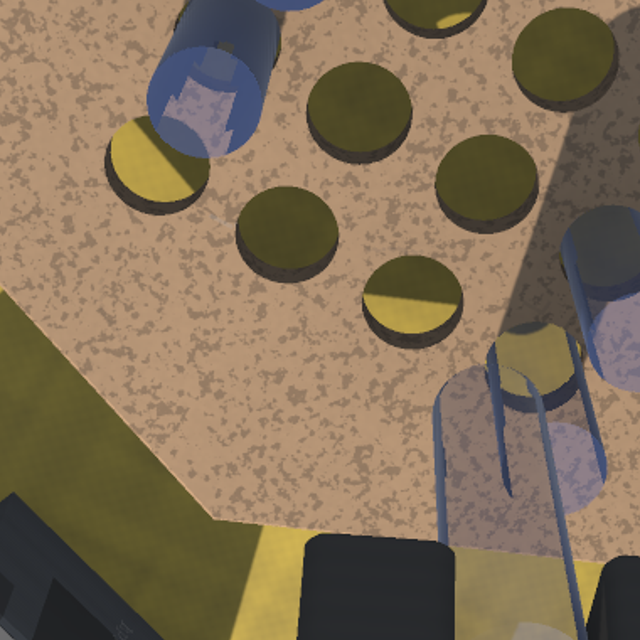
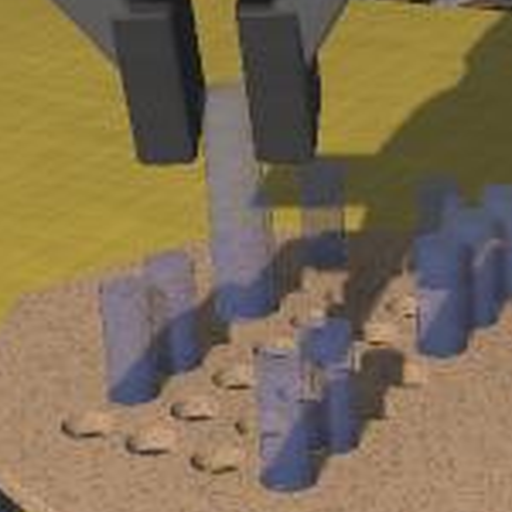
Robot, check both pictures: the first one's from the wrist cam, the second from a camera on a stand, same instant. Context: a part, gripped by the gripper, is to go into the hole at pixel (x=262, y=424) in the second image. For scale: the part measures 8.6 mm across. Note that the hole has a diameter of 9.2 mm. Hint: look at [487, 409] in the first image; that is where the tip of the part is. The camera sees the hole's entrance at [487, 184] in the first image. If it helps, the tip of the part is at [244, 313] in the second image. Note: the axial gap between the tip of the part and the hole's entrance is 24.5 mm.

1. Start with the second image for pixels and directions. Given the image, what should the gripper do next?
Move the part 1.8 mm to the right and 10.0 mm away from the viewer. Then guide it straight in.
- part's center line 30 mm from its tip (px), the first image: [513, 627]
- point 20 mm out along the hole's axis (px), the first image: [501, 266]
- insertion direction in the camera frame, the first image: [-0.01, -0.36, 0.93]
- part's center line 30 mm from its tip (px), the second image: [230, 128]
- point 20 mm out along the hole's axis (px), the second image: [255, 313]
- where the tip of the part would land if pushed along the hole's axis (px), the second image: [253, 454]
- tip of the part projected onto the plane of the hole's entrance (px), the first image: [472, 291]
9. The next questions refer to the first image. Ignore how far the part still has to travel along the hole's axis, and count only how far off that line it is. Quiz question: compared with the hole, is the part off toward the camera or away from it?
Away from it
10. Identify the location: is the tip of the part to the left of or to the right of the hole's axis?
left
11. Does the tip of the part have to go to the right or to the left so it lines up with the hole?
right
